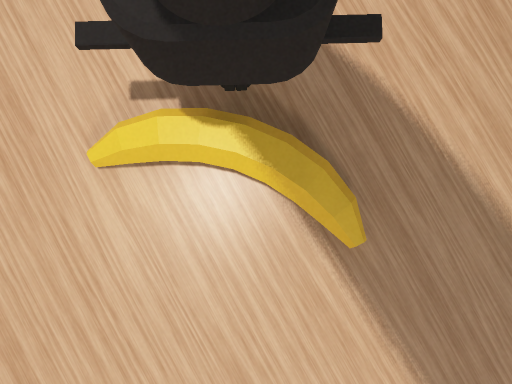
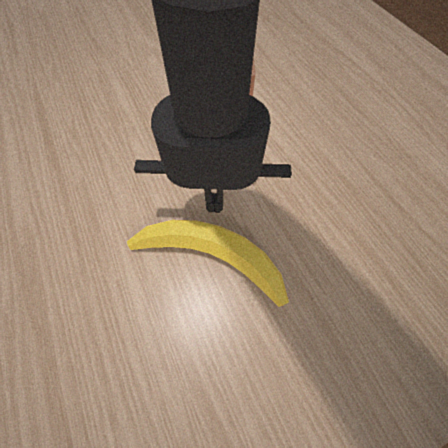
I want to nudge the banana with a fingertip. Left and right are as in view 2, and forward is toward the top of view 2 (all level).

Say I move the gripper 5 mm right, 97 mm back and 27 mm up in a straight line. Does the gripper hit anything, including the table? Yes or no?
Yes
